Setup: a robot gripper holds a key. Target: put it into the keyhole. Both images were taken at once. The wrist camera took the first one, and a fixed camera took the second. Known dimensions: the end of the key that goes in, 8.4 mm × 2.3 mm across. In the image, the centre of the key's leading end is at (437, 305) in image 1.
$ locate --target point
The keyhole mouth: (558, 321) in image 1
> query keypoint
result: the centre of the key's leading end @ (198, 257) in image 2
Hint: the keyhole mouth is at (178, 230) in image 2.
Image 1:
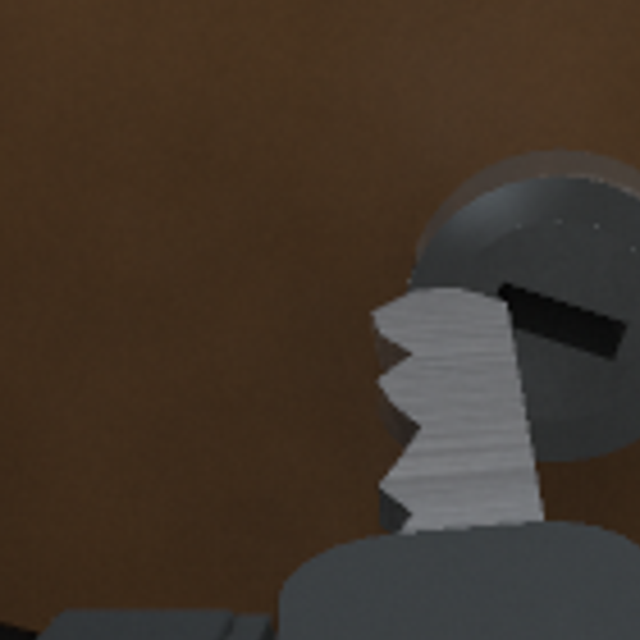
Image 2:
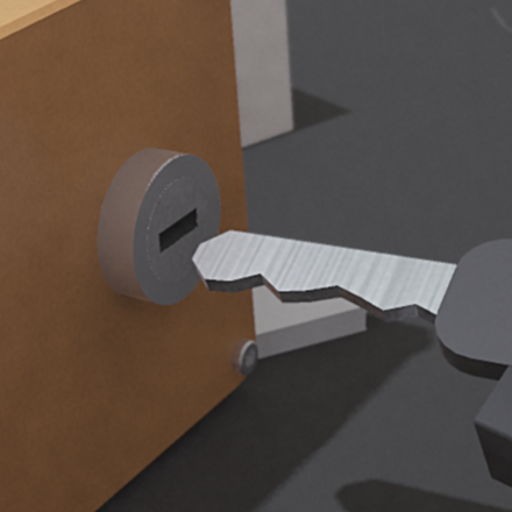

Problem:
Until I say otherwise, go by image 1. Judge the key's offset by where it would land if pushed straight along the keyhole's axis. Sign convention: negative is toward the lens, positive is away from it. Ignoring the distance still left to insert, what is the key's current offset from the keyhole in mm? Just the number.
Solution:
-4.0
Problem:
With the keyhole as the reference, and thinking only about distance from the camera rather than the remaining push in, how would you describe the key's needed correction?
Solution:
Further from the camera
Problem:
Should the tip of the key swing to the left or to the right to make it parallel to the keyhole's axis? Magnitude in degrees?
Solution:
6.0° right
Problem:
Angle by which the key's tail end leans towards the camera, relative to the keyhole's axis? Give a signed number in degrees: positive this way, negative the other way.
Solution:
-1.3
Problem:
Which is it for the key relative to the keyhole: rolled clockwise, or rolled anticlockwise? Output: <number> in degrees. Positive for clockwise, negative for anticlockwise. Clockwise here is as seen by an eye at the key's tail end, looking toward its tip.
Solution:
-21.6
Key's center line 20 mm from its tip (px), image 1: (451, 445)
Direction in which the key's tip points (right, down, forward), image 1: [-0.19, -0.27, 0.94]
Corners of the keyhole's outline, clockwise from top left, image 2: (158, 234), (196, 207), (197, 226), (160, 253)
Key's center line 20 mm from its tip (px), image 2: (345, 281)
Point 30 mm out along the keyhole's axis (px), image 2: (377, 274)
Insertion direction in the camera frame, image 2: [-0.79, -0.16, 0.58]
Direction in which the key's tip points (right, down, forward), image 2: [-0.85, -0.12, 0.51]
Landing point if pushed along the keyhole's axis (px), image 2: (139, 243)
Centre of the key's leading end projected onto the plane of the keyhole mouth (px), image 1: (445, 255)
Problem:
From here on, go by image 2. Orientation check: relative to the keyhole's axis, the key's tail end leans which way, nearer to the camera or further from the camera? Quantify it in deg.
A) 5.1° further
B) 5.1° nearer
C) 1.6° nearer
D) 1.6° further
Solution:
A
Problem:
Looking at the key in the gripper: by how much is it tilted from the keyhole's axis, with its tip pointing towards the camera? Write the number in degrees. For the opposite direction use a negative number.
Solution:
5.1
